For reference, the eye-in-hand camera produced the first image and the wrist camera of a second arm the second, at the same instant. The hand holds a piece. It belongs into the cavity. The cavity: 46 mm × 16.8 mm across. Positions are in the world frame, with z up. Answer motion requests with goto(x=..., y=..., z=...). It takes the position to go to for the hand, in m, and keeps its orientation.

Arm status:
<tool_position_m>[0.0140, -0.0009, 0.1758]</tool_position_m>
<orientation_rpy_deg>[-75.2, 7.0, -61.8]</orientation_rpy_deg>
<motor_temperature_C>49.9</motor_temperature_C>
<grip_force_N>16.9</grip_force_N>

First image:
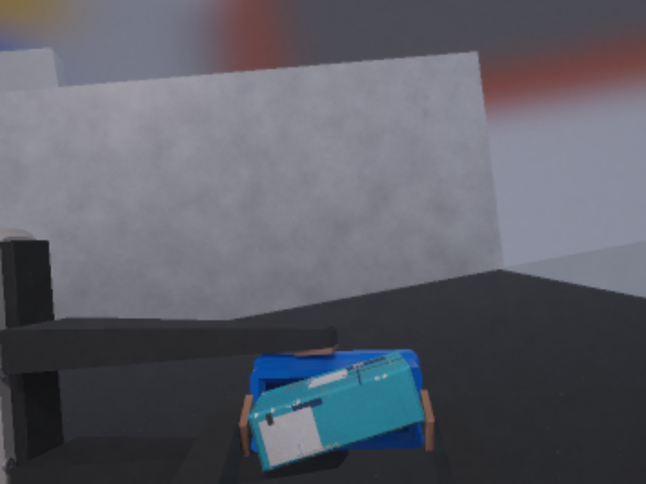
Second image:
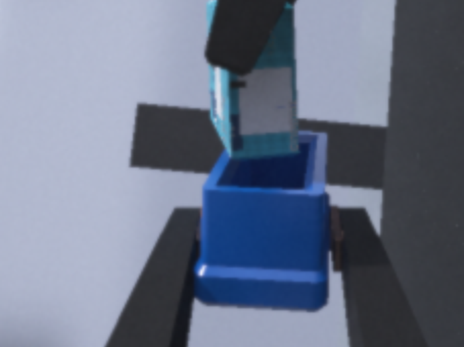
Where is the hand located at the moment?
[0.0140, -0.0009, 0.1758]

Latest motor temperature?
49.9 C
